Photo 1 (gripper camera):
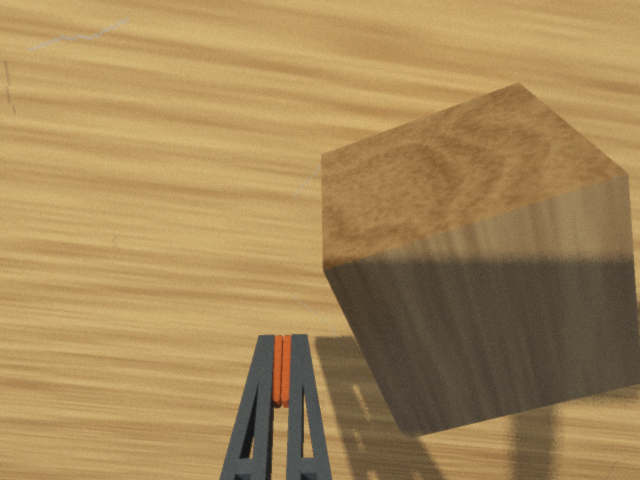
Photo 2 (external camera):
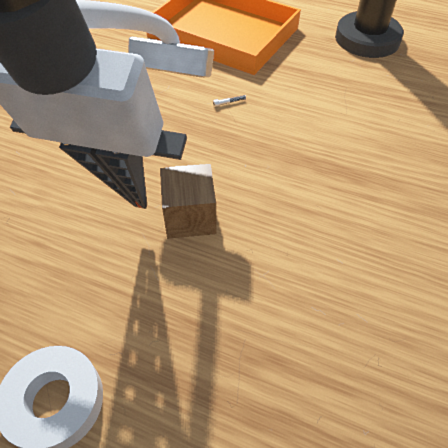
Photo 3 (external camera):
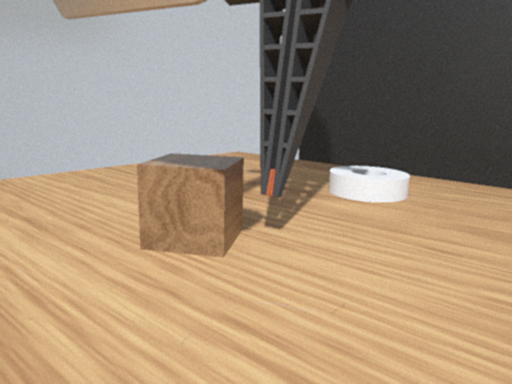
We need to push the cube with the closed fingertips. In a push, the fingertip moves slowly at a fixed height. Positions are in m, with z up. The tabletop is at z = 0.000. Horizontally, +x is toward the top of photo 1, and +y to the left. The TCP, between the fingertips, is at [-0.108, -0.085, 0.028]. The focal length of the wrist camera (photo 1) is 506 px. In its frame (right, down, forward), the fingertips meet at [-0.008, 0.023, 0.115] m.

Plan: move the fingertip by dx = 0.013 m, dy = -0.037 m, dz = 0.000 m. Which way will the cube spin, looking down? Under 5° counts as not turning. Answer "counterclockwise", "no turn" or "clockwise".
counterclockwise
